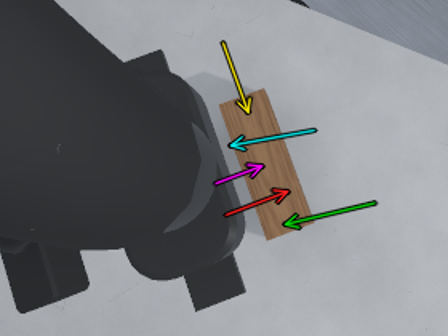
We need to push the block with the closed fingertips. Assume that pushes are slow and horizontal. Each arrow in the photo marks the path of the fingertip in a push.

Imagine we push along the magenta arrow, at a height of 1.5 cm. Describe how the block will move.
It slides along with almost no turn.
